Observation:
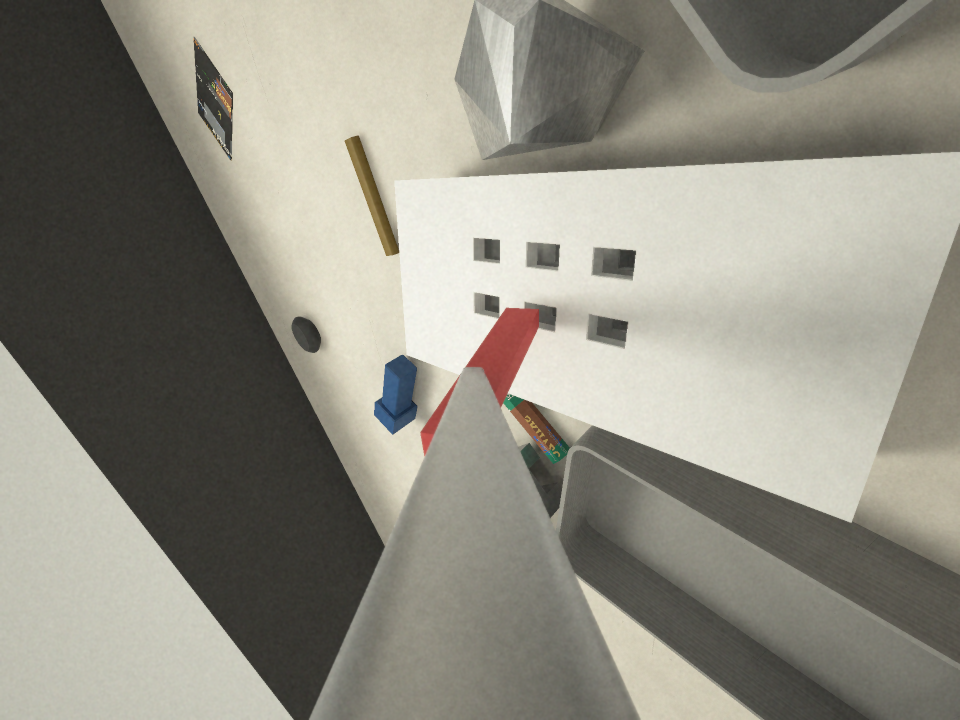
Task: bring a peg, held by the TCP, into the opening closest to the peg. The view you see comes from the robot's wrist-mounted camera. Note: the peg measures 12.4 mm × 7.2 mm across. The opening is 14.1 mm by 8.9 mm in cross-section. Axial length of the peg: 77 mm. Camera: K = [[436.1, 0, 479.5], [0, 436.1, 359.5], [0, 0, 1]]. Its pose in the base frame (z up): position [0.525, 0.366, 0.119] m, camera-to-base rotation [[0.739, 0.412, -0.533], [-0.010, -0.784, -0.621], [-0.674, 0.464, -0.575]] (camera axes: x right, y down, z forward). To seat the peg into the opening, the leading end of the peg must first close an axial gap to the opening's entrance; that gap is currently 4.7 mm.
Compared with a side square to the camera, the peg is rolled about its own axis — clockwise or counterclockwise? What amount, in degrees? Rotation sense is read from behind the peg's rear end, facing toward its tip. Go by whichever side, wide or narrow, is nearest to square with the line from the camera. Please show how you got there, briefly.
Across its tip, its midline runs from (506, 316) to (538, 318)
Square to the camera, that would run from (508, 309) to (536, 325)
So it's rolled about 29° counterclockwise
Answer: counterclockwise, 29°

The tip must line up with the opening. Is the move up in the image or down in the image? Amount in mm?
down, 1.7 mm

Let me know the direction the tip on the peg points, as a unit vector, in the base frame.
[-0.41, -0.15, -0.90]

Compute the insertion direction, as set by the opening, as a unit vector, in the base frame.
[0.05, -0.22, -0.97]

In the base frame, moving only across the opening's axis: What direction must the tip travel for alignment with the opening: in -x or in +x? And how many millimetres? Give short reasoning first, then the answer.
Move down in the image ≈ 1.7 mm, along [0.58, -0.79, 0.21]
Move away from the camera ≈ -4.1 mm, along [-0.81, -0.58, 0.09]
x: 1.7 × 0.58 + -4.1 × -0.81 = 4.3 mm
Answer: +x, 4.3 mm

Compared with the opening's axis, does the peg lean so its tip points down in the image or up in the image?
up

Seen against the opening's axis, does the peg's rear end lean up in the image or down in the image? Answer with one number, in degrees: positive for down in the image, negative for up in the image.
+18

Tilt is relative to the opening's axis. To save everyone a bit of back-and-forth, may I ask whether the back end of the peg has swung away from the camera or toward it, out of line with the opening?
Toward

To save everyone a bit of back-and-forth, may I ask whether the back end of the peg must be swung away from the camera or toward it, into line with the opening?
Away

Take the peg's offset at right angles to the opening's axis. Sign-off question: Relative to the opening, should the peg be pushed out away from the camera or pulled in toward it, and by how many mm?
In toward the camera, 4.1 mm

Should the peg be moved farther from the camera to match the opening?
No
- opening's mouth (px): (539, 316)
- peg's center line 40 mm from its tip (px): (492, 369)
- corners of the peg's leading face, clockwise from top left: (506, 307), (538, 309), (538, 327), (506, 325)
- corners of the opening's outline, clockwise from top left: (525, 302), (555, 308), (554, 331), (524, 324)
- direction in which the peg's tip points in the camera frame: [0.30, -0.47, 0.83]
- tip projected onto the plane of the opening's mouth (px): (530, 314)
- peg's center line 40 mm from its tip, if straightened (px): (442, 341)
